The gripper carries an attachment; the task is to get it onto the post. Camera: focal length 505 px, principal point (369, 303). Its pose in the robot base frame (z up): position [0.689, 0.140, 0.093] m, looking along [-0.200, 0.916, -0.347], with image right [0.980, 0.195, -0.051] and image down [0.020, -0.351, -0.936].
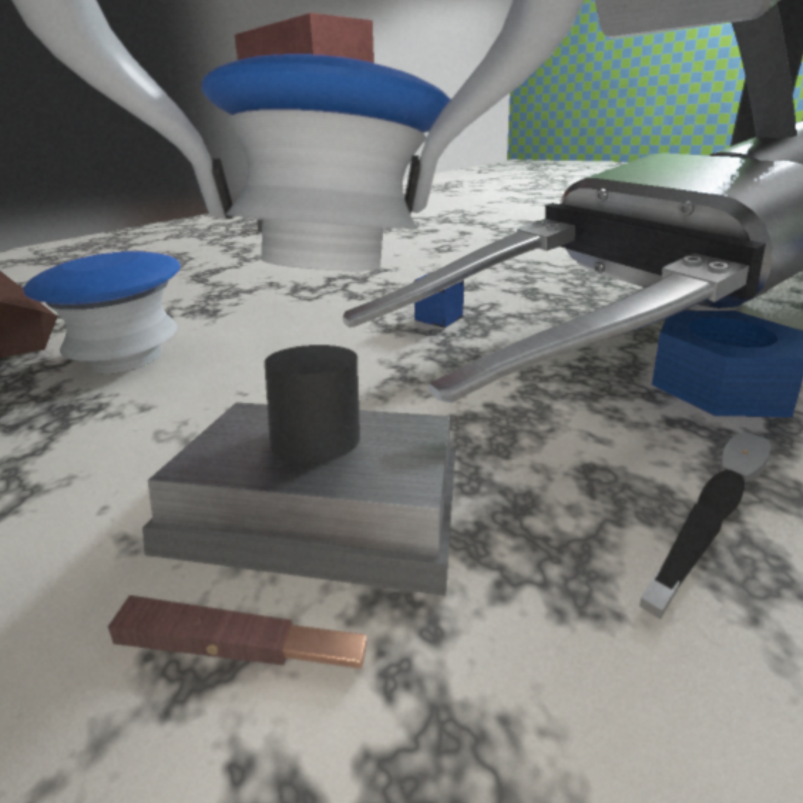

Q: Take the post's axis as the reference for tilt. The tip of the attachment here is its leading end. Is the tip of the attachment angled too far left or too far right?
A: Too far left
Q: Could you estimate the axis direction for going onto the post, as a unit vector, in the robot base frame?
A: [0.00, -0.14, -0.99]
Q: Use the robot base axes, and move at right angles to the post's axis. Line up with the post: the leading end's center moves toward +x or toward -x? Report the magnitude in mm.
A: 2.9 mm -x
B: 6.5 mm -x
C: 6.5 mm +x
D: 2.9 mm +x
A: A
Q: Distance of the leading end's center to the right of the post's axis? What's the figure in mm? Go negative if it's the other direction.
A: 3.6
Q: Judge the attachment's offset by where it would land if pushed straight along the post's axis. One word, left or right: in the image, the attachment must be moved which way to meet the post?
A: left
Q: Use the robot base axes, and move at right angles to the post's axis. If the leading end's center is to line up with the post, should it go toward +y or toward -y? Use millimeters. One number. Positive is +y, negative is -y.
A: -2.7
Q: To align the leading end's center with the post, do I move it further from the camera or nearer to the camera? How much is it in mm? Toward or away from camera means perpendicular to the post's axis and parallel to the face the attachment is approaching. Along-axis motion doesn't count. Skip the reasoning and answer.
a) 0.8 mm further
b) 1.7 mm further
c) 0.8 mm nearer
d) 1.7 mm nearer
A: d
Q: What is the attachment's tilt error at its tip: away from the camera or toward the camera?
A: The tip is off by 2° toward the camera.
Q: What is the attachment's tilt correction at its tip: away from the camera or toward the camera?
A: The tip needs 2° away from the camera.
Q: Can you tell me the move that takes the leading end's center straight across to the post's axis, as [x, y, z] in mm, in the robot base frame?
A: [-2.9, -2.7, 0.4]
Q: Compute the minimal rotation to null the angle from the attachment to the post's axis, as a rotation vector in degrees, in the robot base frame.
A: [4, -5, 1]
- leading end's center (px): (321, 263)
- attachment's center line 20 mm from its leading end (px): (326, 181)
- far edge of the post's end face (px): (311, 344)
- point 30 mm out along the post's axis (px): (305, 239)
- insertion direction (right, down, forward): [0.02, 0.98, 0.21]
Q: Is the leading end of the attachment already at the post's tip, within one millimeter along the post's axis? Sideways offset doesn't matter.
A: no
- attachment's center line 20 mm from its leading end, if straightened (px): (317, 180)
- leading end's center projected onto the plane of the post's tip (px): (325, 355)
